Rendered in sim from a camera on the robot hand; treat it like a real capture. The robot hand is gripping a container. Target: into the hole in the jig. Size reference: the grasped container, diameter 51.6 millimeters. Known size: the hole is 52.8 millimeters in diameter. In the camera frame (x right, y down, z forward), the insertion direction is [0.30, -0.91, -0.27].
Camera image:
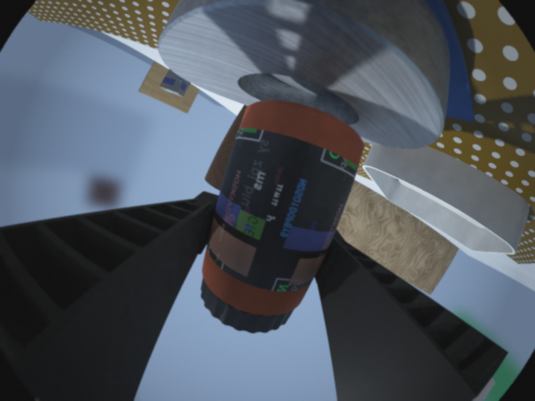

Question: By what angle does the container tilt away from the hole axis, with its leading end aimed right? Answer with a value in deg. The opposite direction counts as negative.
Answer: 0

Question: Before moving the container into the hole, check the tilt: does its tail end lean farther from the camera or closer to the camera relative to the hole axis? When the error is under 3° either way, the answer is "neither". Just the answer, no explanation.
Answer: Closer

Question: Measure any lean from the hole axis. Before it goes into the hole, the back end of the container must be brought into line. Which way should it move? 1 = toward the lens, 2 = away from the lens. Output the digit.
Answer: 2
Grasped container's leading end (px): x=306, y=125
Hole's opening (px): x=297, y=102
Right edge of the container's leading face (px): x=356, y=145
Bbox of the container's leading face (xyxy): [252, 99, 360, 145]
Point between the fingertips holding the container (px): x=267, y=229
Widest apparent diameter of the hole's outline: 127 px
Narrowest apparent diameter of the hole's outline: 34 px
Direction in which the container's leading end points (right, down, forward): [0.31, -0.94, -0.18]
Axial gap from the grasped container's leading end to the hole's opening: 0.0088 m
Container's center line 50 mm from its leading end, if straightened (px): x=270, y=230
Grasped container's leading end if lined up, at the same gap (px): x=291, y=120
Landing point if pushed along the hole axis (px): x=311, y=106
